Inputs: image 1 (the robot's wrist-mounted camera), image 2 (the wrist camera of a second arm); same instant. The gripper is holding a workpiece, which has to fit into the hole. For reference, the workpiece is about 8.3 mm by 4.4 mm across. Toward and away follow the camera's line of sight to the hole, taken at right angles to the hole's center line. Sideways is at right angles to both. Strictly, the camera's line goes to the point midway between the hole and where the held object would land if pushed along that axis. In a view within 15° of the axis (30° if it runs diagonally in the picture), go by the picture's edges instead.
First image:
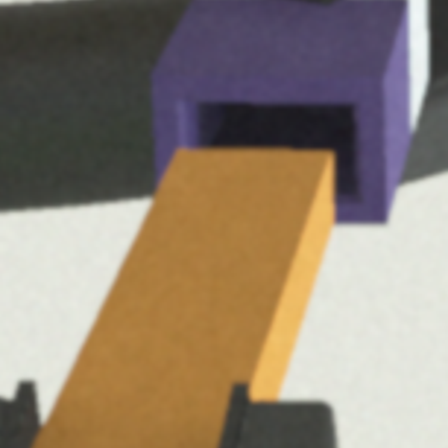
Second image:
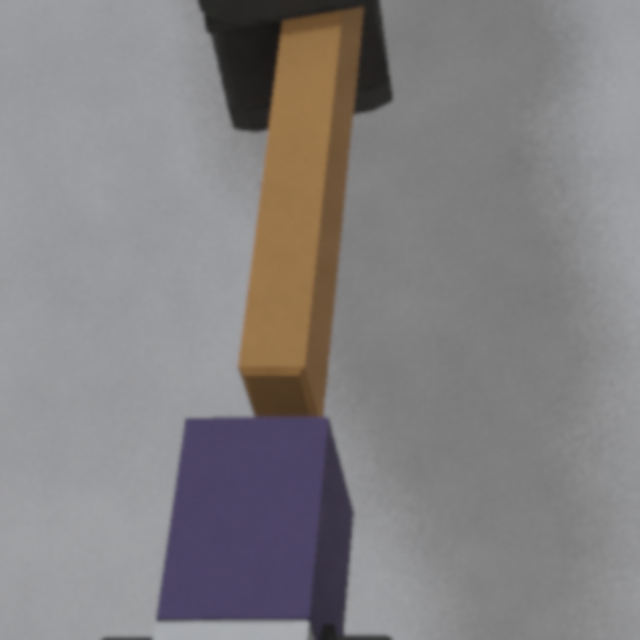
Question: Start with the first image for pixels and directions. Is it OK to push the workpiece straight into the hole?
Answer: Yes. It's lined up and straight, so slide it straight in.
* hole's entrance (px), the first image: (270, 151)
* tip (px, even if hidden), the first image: (257, 184)
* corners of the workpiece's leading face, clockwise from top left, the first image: (186, 153), (324, 155), (326, 215), (189, 213)
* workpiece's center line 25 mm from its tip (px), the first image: (171, 400)
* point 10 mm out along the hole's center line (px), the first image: (241, 223)
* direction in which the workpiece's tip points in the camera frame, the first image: [0.01, -0.30, 0.96]
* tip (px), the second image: (280, 404)
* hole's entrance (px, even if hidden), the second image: (273, 467)
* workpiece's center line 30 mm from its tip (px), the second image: (319, 65)
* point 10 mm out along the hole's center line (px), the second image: (287, 339)
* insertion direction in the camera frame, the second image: [0.00, 0.83, -0.56]
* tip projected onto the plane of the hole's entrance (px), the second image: (273, 467)
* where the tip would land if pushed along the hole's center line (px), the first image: (270, 151)
